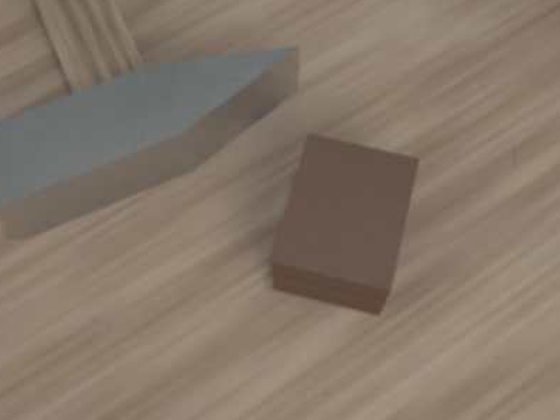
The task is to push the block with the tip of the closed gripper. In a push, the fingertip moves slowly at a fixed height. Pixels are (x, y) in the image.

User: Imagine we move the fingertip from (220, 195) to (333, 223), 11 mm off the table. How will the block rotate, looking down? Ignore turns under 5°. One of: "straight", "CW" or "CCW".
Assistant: straight
